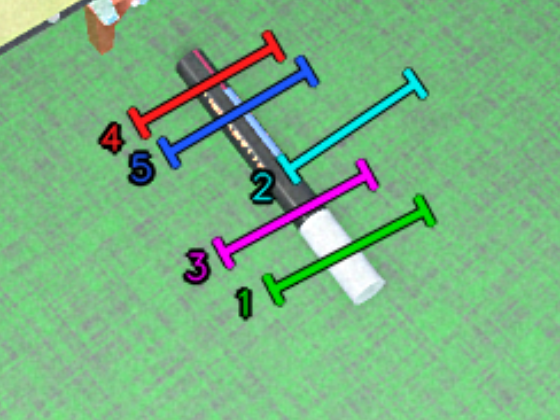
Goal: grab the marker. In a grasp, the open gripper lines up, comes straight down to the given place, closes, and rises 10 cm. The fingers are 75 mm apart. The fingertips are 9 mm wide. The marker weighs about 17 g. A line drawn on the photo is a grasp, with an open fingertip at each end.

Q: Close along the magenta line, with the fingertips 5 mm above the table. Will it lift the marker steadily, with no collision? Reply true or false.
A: true
